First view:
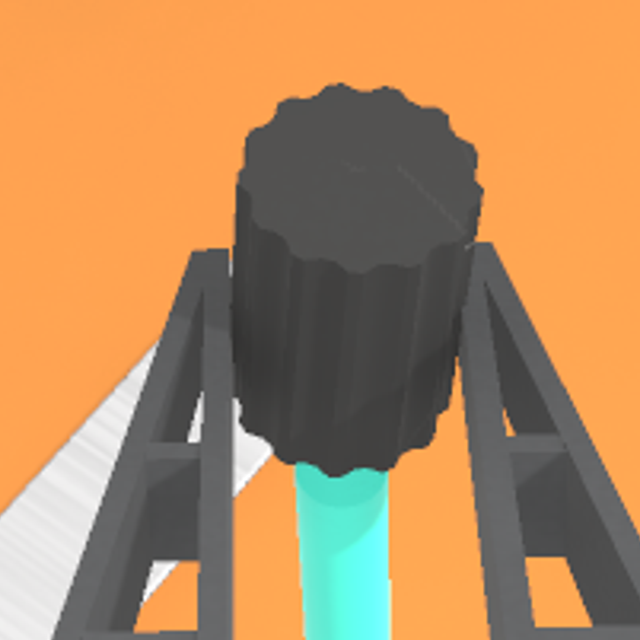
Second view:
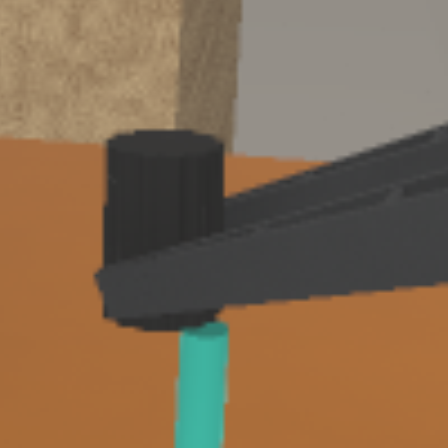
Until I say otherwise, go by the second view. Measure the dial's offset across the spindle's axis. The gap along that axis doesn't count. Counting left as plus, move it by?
-5.5 mm

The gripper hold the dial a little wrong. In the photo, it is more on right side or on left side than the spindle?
Left side

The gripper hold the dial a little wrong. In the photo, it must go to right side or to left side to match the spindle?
Right side

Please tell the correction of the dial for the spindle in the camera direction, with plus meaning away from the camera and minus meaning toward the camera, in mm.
-1.9 mm

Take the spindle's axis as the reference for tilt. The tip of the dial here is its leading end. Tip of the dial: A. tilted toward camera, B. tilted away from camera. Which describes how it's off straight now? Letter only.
A

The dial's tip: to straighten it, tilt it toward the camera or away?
Away, by 5.5°.

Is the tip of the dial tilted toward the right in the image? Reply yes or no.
yes

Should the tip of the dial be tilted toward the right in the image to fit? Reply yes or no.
no

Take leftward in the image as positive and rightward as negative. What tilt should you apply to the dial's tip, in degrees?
1.9°
